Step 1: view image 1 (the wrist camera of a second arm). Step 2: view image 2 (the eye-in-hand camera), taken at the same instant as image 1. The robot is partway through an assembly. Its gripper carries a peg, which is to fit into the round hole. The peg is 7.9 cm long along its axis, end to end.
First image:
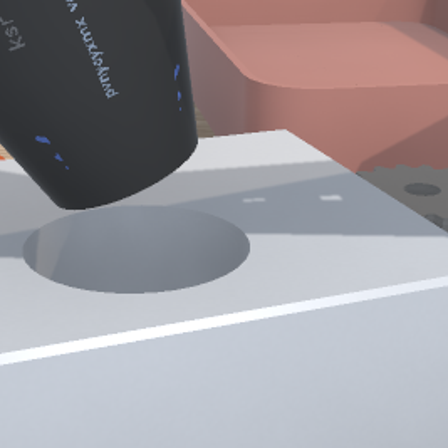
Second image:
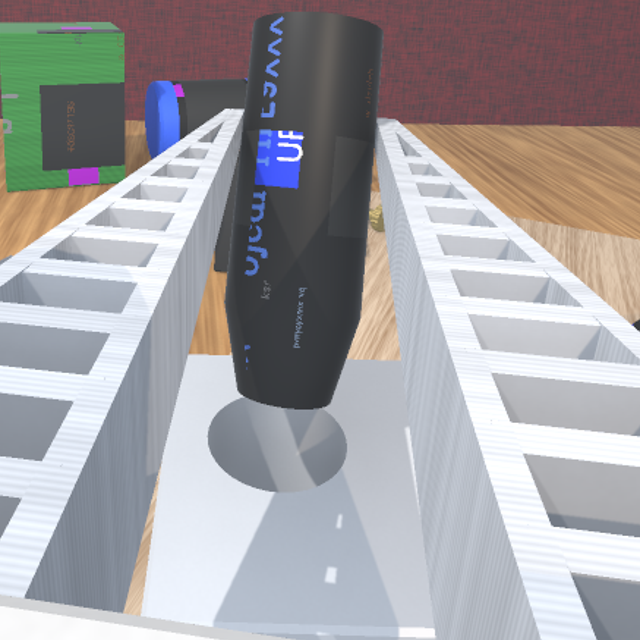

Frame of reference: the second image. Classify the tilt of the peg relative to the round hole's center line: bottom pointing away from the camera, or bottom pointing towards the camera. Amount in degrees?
Towards, 21 degrees
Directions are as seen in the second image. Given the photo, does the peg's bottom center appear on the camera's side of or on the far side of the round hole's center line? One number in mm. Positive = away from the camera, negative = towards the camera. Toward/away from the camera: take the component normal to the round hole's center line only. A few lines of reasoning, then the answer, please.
The second image: bottom at (283,394), round hole at (276,437)
The first image: bottom at (125,168), round hole at (137,245)
Let g be the gap along the axis, d the offset away from the second image's camera, and s the offset to the right in the second image
s ≈ 0.9 mm
In the second image it looks 8.5 mm out along the axis: 0.77 g + 0.64 d = 8.5
In the first image it looks -1.2 mm across the axis (right is positive): -0.98 d - 0.19 s = -1.2
Solving: g = 10.2 mm, d = 1.0 mm
Answer: 1.0
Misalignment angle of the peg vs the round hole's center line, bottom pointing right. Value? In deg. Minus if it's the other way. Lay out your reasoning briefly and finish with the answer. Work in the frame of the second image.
Bottom at (283,394)
50 mm back along its center line: (305,159)
If it were straight, that would be at (297,170)
The difference has a component of 8.7 px right
At about 4.84 px/mm, that's 8.7 / 4.84 = 1.8 mm
Its rear end leans asin(1.8 / 50) = 2° that way, so its bottom points left
Answer: -2
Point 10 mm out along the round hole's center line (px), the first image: (134,171)
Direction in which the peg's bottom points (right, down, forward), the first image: [0.35, 0.77, 0.54]
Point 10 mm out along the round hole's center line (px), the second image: (279,397)
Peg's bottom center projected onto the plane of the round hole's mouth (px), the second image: (281,435)
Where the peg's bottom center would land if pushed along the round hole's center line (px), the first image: (128,243)
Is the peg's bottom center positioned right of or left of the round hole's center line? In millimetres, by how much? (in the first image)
Left, 1.2 mm
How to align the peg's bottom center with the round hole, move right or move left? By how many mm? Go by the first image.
Right, 1.2 mm
